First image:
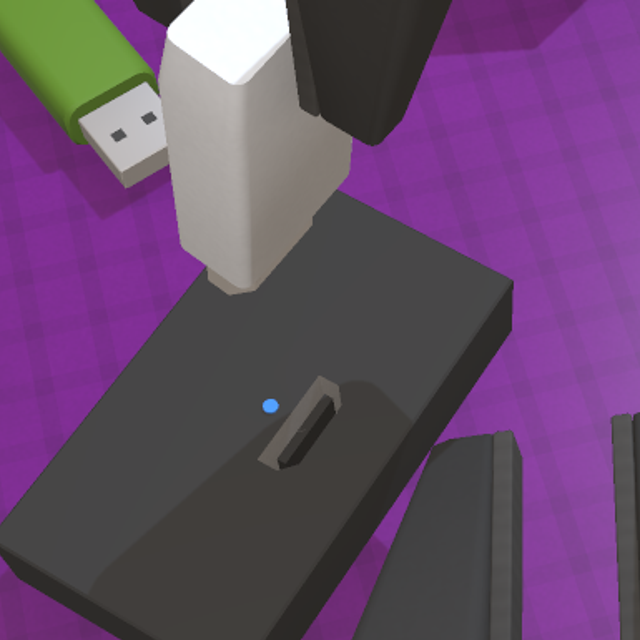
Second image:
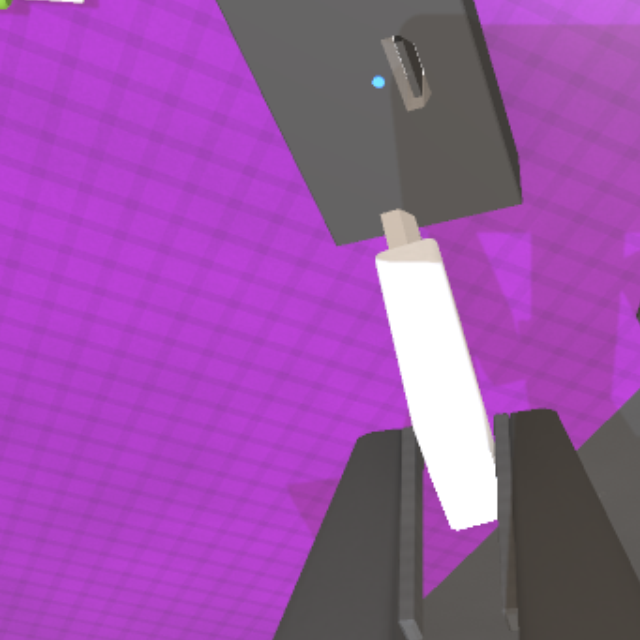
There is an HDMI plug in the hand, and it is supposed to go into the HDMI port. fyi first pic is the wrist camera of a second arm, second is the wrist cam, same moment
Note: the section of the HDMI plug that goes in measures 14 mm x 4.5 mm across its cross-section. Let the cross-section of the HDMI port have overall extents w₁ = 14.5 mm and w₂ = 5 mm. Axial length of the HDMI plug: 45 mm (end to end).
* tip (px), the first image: [266, 246]
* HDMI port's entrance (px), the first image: [304, 425]
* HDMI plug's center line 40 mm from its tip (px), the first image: [263, 31]
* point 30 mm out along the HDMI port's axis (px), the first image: [276, 307]
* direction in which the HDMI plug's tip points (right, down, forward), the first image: [-0.16, 0.29, 0.94]
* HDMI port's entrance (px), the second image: [408, 73]
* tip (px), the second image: [406, 243]
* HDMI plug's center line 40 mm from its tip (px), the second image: [462, 461]
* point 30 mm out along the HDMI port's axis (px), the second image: [408, 193]
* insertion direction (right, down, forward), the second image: [-0.01, -0.82, 0.58]
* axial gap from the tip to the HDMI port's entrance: 42 mm
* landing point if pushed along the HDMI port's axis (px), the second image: [407, 69]
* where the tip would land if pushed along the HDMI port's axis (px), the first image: [307, 421]
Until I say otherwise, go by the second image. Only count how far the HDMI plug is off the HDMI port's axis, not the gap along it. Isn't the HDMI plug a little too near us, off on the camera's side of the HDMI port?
Yes
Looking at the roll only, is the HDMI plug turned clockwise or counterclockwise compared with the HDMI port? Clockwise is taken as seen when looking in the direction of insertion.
clockwise
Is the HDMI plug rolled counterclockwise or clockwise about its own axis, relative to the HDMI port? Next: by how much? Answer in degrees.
clockwise, 4°
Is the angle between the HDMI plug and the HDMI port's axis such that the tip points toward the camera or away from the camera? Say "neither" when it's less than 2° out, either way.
neither
